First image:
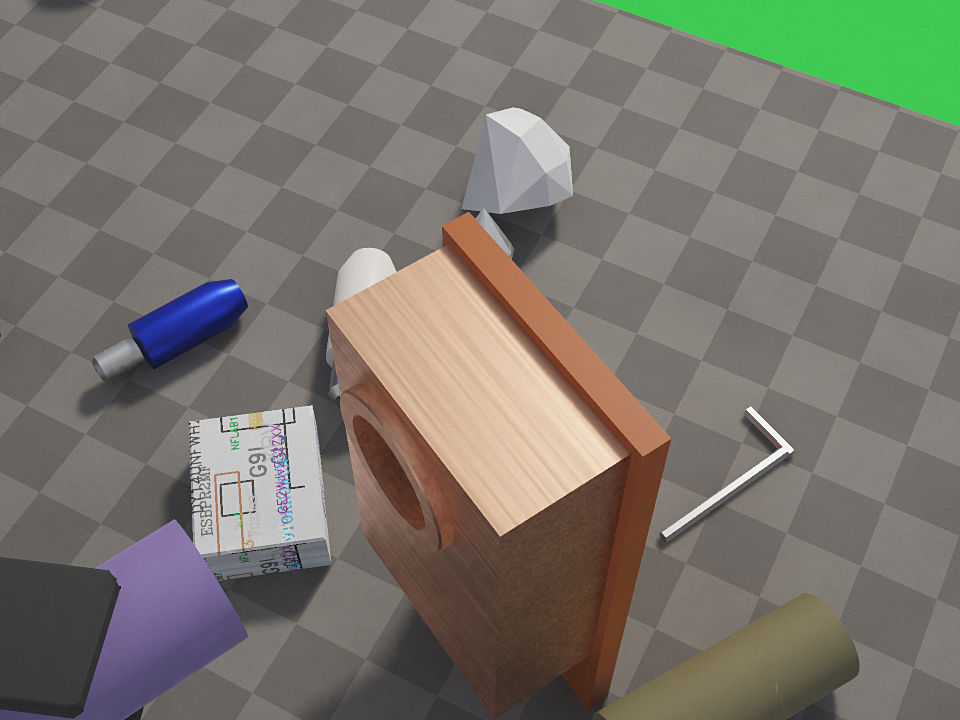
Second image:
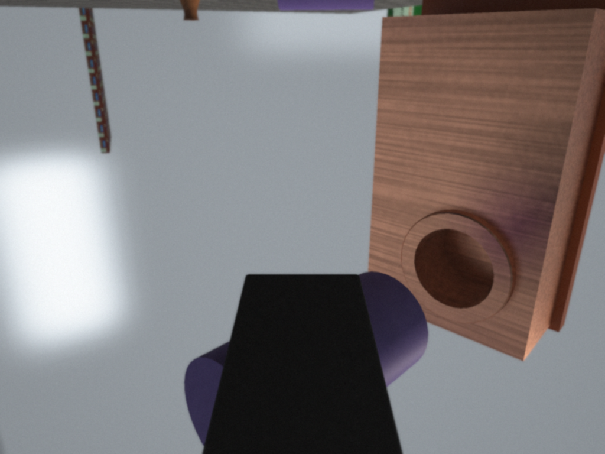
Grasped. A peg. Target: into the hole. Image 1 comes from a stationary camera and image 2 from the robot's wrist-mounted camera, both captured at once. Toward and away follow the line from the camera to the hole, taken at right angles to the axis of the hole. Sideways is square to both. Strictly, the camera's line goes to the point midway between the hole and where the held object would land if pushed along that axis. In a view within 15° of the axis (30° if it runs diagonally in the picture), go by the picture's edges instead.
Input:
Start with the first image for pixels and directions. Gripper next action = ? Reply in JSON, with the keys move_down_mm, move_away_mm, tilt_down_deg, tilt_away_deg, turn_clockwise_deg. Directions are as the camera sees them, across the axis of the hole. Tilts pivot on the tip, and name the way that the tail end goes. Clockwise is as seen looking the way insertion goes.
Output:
{"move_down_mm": 0.0, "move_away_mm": 0.0, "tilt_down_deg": -2, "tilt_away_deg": 0, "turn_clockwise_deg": 0}
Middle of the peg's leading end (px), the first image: (211, 578)
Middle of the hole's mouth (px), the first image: (388, 473)
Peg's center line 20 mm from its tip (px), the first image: (109, 643)
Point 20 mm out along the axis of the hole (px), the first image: (294, 529)
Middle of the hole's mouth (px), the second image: (451, 269)
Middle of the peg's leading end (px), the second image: (382, 320)
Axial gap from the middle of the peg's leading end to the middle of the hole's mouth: 3.68 cm
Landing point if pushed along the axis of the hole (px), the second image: (451, 269)
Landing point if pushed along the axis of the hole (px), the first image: (388, 473)
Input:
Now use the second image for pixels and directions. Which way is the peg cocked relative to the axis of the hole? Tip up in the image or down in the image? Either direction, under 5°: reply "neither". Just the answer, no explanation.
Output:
neither
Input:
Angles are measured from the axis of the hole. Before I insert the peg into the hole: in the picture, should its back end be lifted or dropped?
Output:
Dropped
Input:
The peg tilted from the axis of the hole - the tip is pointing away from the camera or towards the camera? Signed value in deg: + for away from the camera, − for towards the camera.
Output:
0
